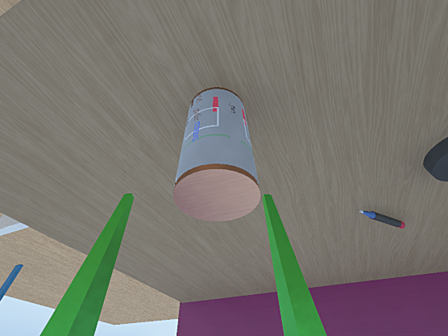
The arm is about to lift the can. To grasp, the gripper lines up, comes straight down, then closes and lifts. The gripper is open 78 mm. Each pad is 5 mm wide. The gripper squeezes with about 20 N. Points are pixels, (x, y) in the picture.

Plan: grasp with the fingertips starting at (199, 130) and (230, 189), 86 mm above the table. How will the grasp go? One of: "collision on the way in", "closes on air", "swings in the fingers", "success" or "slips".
success
